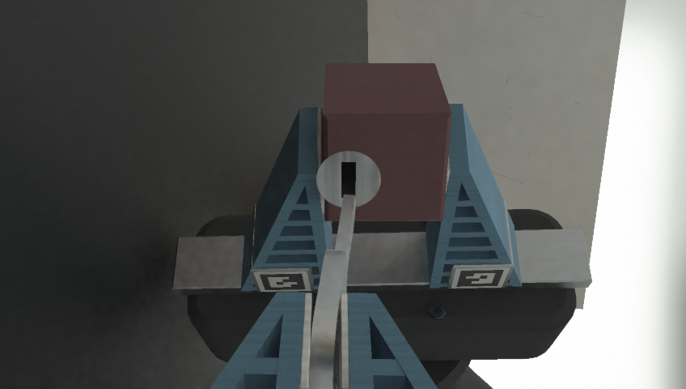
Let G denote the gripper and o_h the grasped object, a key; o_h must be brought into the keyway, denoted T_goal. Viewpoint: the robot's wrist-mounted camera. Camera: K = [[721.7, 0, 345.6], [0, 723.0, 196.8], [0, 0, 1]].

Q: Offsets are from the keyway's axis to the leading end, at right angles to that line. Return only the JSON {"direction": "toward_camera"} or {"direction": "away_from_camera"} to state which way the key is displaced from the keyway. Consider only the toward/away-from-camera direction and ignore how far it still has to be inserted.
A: {"direction": "away_from_camera"}

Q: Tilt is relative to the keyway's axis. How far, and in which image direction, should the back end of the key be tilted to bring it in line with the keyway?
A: 5° to the right

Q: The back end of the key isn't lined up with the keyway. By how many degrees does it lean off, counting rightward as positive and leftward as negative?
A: -5°

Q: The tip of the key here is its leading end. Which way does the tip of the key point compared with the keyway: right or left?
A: Right
